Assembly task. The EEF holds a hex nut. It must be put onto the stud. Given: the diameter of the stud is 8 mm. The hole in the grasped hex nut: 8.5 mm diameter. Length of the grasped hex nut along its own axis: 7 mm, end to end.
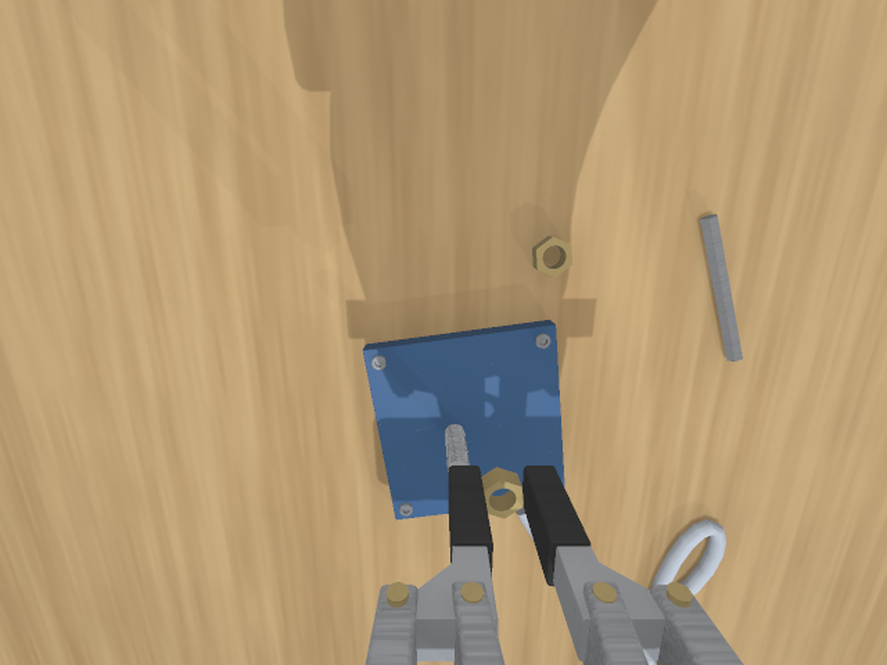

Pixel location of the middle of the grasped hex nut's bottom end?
(498, 485)

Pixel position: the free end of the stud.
(458, 470)

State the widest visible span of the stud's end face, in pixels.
22

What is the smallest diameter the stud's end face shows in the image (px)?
19

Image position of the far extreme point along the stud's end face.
(460, 480)

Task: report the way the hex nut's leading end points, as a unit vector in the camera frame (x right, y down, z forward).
[-0.05, -0.31, 0.95]

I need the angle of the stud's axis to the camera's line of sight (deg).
34.9

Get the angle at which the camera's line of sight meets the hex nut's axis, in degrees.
39.8

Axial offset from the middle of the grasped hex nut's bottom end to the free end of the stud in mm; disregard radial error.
8.9 mm

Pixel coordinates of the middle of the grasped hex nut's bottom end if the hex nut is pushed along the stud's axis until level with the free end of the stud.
(494, 469)

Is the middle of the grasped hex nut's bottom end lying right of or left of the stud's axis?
Right

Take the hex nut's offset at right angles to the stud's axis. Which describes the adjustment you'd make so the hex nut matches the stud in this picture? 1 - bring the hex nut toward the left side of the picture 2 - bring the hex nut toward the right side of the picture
1

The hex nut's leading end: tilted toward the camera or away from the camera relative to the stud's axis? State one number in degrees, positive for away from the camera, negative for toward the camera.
-2.3

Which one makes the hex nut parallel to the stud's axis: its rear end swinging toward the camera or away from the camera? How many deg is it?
2.3° toward
